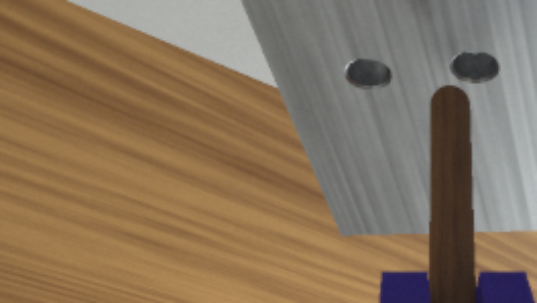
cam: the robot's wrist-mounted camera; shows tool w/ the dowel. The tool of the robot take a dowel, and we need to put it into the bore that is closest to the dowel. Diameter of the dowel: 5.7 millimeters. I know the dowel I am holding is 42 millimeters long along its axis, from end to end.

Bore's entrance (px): (474, 67)
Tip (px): (449, 88)
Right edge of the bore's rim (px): (496, 68)
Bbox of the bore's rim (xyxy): [452, 52, 496, 81]
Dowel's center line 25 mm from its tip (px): (452, 259)
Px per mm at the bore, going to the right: 6.9
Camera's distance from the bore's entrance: 14.3 cm
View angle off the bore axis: 50°
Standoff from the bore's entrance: 2.9 mm
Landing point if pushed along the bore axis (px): (450, 72)
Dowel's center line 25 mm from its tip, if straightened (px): (445, 247)

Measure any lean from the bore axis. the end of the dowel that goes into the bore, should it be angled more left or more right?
right

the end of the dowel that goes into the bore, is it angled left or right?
left

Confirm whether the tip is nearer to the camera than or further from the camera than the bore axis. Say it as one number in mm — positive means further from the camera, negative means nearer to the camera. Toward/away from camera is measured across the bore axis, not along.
1.5

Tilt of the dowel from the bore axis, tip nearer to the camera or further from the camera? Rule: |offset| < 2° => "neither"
Nearer

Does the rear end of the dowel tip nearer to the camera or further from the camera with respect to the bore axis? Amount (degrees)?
Further, 7°
